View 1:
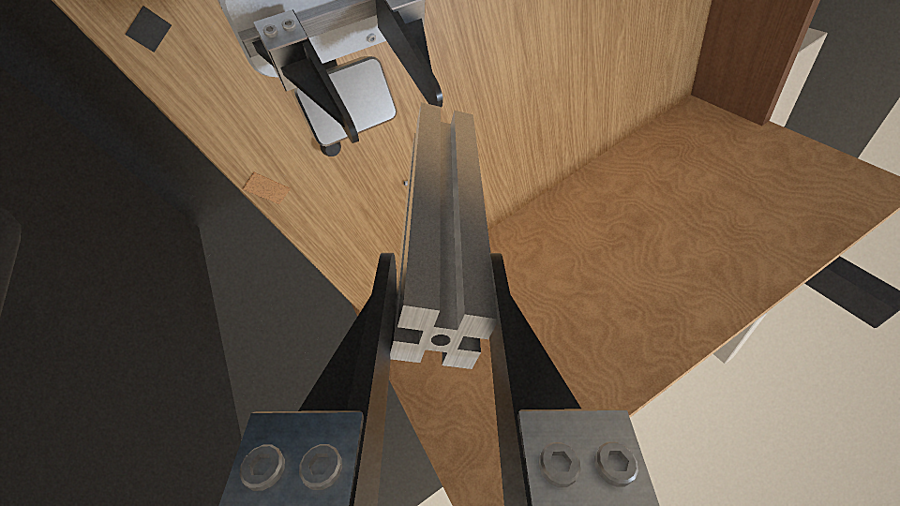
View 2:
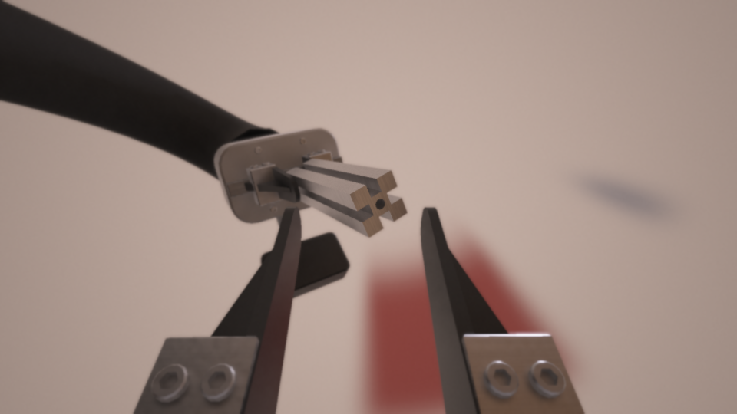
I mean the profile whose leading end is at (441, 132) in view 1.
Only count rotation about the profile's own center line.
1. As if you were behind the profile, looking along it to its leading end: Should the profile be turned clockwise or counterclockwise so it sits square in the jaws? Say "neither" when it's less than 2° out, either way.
counterclockwise
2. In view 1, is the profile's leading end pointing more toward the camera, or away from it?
away
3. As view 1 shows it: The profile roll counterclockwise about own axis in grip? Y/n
no
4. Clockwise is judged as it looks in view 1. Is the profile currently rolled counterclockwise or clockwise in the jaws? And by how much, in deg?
clockwise, 13°
